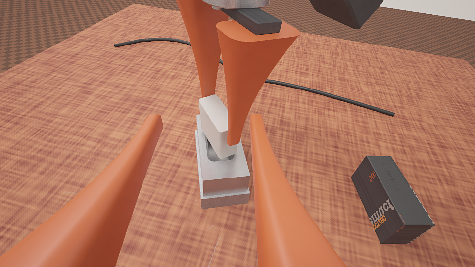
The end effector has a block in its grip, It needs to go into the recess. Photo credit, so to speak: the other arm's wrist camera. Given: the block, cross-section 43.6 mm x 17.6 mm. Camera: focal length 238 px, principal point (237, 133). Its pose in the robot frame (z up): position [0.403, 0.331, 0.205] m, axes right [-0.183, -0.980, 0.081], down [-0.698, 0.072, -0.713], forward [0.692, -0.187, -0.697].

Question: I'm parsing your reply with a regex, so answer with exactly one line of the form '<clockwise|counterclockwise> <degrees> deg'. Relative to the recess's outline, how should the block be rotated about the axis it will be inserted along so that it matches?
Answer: clockwise 18.0 deg

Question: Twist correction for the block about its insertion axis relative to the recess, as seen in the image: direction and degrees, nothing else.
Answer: clockwise 18.0°

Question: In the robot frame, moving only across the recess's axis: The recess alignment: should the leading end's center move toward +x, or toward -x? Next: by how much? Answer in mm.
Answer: +x, 1 mm

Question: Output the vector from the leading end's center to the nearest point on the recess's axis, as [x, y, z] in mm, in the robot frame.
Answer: [1.2, 0.0, 0.0]

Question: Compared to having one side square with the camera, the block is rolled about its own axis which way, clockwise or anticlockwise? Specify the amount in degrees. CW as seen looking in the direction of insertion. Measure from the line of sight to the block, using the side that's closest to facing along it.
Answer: Anticlockwise, 24.7°

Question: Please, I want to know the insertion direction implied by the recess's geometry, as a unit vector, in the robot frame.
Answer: [0.00, 0.00, -1.00]

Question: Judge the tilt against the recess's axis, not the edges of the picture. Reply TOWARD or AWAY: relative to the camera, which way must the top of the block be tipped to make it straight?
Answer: AWAY

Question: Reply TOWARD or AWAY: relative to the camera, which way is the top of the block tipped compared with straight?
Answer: TOWARD

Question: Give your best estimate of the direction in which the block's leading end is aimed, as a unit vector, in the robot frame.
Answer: [0.06, -0.04, -1.00]

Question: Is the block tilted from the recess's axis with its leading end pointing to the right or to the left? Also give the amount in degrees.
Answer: Right, 1.8°

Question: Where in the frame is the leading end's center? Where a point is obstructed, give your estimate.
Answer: (218, 139)

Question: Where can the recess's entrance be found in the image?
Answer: (218, 140)

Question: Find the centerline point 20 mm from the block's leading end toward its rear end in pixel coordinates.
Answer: (218, 124)

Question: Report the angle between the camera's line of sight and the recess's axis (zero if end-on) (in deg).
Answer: 43.8°

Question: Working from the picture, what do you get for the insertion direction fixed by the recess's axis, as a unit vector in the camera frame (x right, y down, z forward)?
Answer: [-0.08, 0.71, 0.70]

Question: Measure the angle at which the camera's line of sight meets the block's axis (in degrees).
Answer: 40.6°

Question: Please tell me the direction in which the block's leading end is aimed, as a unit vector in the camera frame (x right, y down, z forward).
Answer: [-0.05, 0.67, 0.74]

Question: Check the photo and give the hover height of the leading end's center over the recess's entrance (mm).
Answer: 3 mm

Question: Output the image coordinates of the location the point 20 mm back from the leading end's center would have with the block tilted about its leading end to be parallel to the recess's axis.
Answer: (218, 123)

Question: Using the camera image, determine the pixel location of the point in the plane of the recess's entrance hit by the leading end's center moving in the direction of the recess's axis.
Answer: (218, 141)
